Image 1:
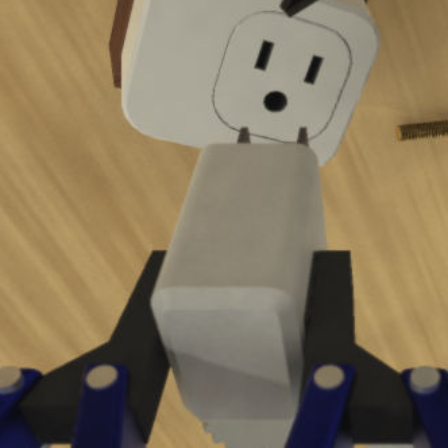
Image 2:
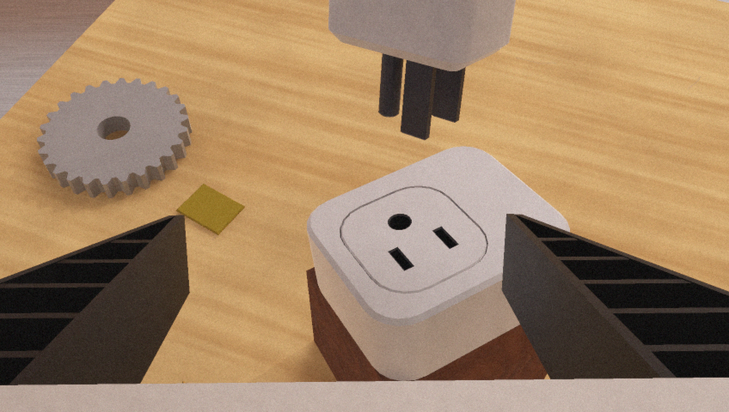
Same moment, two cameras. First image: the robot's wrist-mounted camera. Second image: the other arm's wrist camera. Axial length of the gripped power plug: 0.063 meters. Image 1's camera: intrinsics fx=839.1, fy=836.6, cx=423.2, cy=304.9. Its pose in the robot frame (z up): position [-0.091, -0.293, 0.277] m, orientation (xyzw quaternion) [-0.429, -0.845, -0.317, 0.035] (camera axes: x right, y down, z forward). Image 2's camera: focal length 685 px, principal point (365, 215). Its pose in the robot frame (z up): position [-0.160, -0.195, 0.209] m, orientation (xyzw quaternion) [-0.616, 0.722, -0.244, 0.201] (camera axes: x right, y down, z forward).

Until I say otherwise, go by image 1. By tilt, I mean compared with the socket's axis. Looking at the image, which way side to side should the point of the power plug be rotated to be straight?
Left
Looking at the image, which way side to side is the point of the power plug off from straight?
Right
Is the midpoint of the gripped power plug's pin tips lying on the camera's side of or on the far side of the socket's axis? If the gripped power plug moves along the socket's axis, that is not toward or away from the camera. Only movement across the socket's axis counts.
Far side
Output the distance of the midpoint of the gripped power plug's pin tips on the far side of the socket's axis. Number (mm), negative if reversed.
2
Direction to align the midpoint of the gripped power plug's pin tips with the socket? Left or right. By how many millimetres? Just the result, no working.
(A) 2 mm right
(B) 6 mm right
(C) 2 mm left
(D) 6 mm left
B
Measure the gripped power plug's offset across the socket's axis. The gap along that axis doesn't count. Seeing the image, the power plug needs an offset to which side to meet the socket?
The right
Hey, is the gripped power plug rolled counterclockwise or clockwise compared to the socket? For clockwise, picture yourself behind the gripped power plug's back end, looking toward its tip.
Counterclockwise
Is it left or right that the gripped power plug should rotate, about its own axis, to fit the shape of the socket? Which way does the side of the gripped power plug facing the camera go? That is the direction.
Right
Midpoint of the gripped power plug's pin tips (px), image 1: (278, 157)
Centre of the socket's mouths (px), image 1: (282, 81)
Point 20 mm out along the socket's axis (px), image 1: (294, 121)
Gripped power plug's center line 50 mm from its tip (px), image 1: (244, 315)
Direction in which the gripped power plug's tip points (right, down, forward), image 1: [0.00, -0.70, 0.71]
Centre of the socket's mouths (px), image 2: (412, 235)
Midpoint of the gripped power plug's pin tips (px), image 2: (410, 121)
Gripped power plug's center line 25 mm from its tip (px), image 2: (420, 6)
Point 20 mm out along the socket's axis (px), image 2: (408, 173)
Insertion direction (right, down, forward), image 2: [0.09, 0.72, 0.68]
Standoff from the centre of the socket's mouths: 30 mm
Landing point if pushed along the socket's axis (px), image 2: (415, 218)
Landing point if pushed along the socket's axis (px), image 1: (262, 93)
